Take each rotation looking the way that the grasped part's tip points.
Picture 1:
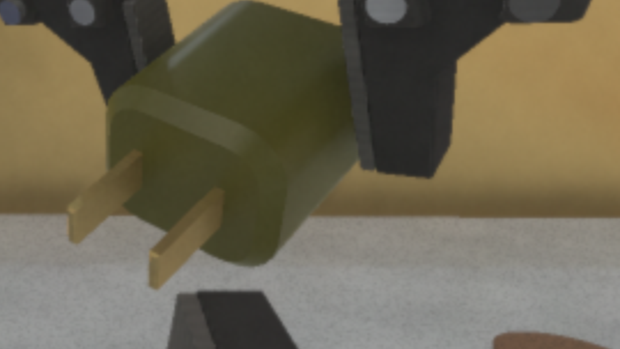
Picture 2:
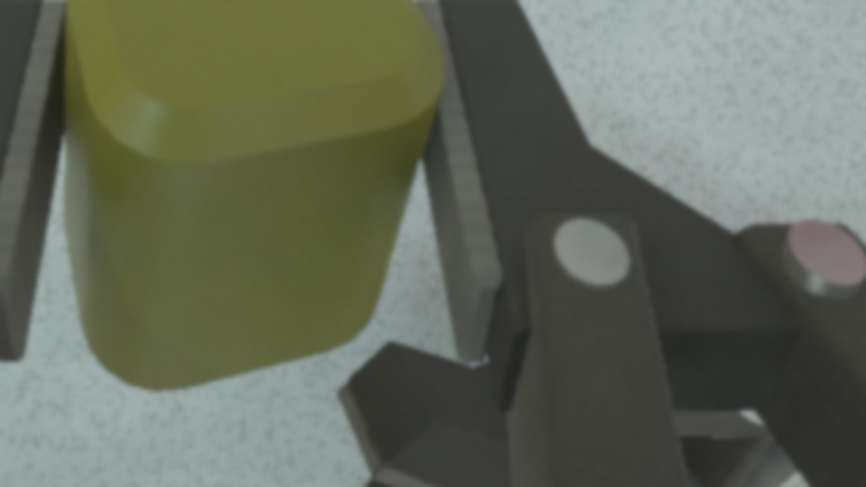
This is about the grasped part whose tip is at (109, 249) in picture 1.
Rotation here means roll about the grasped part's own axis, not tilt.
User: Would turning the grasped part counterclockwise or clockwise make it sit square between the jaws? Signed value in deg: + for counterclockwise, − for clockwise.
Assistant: -17
